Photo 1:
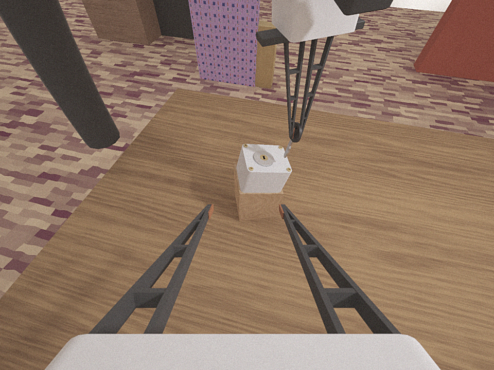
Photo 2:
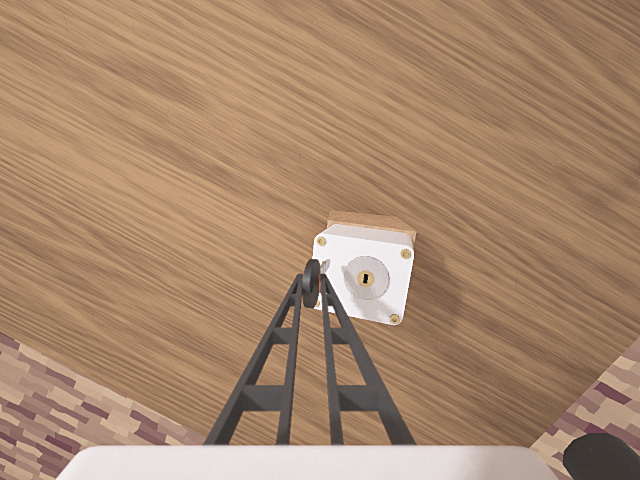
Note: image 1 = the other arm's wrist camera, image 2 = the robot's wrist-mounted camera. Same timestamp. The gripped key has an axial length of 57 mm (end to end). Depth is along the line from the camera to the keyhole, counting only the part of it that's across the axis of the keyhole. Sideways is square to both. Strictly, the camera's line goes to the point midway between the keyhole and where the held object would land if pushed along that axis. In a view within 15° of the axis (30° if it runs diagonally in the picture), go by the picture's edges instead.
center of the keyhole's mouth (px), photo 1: (263,157)
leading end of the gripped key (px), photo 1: (284,157)
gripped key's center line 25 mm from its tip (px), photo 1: (290,144)
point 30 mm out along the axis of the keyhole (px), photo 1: (269,142)
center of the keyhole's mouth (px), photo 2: (365,278)
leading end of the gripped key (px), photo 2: (328,260)
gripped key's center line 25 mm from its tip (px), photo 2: (320,271)
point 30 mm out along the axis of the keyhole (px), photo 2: (360,294)
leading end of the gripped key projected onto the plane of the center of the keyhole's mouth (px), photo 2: (333,255)
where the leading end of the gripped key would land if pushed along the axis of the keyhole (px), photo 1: (281,164)

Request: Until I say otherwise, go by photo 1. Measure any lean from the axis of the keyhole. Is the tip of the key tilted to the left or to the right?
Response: The tip is tilted to the right.

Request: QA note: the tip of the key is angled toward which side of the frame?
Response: Right

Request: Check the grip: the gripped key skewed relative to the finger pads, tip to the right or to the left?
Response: left

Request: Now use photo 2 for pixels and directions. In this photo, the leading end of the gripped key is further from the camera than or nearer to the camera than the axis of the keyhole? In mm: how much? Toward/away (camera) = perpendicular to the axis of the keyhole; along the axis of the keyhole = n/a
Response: 3 mm nearer

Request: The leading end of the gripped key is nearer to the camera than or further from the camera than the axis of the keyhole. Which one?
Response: nearer
